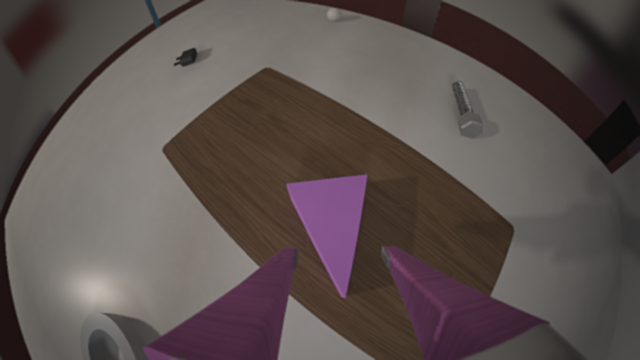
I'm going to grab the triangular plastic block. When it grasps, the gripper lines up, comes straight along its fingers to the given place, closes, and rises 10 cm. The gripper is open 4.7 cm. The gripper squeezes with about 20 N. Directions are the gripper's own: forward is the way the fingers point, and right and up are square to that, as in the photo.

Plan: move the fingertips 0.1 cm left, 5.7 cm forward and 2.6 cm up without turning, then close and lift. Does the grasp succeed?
No.
